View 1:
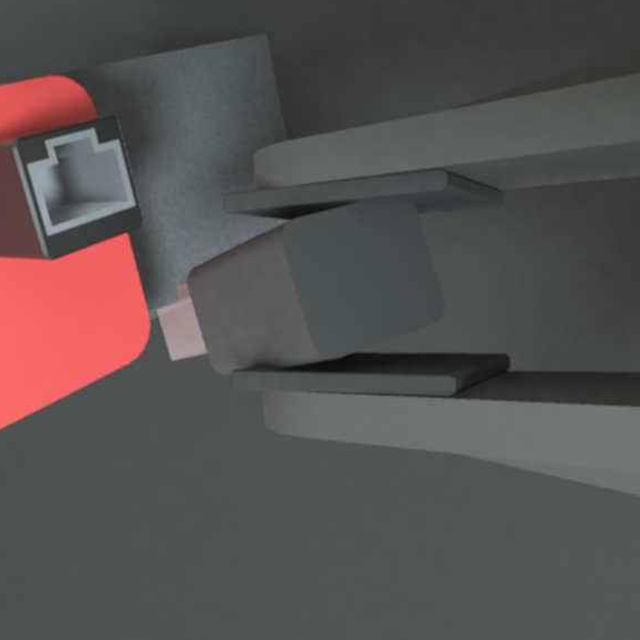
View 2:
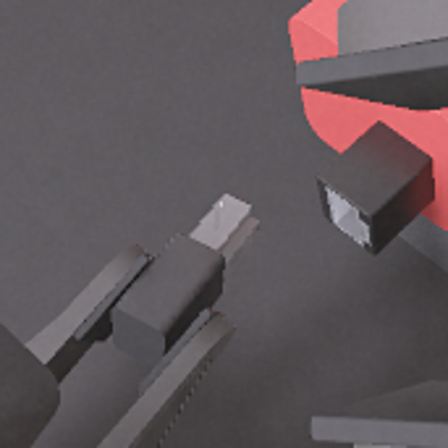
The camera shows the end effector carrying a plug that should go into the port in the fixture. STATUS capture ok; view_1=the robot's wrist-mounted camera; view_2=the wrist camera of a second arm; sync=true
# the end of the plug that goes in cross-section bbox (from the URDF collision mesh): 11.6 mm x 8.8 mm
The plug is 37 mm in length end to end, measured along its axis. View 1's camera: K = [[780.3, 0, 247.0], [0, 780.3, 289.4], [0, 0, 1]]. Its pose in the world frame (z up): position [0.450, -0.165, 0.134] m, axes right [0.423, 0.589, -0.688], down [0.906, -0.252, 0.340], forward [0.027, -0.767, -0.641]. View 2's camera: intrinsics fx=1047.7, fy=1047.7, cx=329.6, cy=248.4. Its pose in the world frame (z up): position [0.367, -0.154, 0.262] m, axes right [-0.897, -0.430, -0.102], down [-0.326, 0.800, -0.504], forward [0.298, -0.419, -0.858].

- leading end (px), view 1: (205,322)
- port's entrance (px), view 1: (84,186)
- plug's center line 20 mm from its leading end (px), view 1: (274,301)
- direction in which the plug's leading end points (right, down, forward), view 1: [-0.41, 0.15, 0.90]
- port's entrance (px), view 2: (345,217)
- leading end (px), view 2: (237,216)
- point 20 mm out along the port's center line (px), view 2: (276,280)
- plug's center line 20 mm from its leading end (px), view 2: (186,279)
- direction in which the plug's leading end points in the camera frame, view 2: [0.45, -0.65, 0.61]
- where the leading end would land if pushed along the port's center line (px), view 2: (283,175)
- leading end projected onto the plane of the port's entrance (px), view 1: (139,314)

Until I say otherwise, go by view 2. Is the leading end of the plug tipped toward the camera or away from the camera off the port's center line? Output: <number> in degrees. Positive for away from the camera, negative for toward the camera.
21

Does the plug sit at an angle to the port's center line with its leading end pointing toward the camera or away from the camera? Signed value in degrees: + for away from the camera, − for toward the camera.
21

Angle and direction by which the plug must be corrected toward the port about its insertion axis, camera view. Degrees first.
6° counterclockwise

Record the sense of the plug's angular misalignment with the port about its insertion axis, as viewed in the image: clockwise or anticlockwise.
clockwise

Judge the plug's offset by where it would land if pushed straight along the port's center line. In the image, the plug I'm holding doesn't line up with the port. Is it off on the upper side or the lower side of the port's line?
upper

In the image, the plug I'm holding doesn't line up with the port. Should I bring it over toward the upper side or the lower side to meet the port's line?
lower

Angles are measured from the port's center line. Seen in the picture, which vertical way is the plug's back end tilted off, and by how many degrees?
Down, 8°

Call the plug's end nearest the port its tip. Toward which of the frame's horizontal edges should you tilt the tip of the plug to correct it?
Toward the bottom edge

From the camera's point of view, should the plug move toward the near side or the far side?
Toward the near side.

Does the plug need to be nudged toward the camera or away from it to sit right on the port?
Toward it
